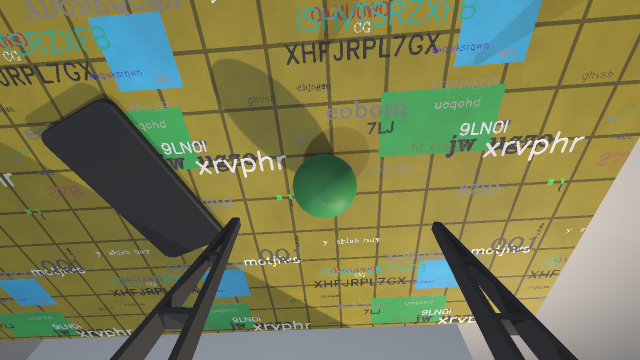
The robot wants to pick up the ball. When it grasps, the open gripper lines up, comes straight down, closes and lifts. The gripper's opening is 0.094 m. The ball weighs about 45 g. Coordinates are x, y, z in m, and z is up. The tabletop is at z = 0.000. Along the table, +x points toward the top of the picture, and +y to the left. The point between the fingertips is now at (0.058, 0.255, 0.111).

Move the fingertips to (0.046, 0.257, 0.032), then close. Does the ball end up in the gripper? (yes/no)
no
